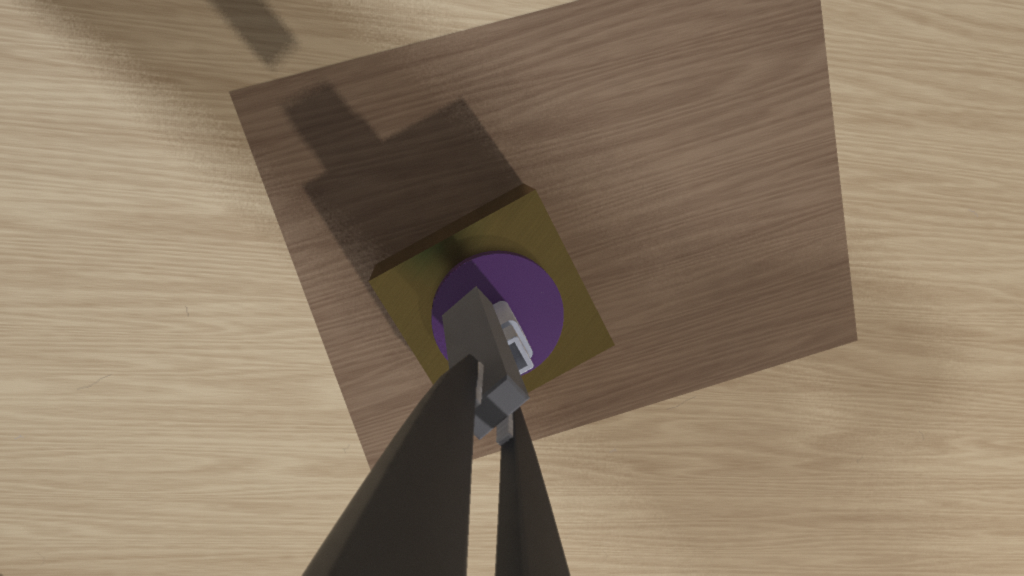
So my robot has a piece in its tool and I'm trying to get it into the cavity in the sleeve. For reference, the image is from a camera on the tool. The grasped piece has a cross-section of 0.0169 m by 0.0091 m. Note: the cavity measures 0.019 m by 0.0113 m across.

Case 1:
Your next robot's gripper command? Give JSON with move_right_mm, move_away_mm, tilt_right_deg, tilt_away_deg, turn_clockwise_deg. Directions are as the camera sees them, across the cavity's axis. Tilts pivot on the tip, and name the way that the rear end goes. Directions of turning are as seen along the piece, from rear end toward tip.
{"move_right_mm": 6.4, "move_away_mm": 25.9, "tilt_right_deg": -1, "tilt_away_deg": -3, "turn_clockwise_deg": 12}

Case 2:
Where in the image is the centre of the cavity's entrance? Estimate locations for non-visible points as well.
(499, 365)

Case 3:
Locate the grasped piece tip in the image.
(466, 308)

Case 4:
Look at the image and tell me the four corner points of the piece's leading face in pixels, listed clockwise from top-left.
(444, 314), (475, 288), (488, 302), (458, 328)

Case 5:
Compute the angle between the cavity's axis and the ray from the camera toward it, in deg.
22°

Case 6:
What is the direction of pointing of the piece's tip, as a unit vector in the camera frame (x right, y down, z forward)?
[-0.15, -0.28, 0.95]

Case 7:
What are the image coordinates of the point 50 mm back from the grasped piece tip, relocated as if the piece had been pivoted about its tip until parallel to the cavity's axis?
(477, 355)

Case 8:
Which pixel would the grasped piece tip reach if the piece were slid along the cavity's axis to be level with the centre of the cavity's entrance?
(466, 308)

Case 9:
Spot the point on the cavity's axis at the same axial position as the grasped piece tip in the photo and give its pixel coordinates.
(499, 365)
